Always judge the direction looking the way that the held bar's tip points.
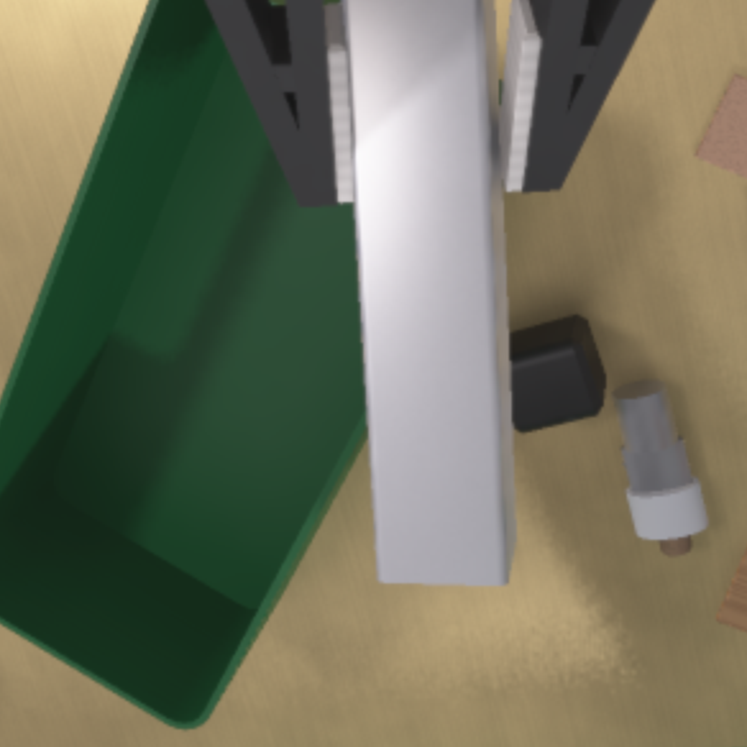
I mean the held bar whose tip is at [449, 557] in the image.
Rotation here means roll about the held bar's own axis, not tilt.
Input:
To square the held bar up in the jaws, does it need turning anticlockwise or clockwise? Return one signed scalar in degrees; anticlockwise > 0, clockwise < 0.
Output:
14
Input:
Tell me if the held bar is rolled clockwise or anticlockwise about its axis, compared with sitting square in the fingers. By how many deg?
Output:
clockwise, 14°
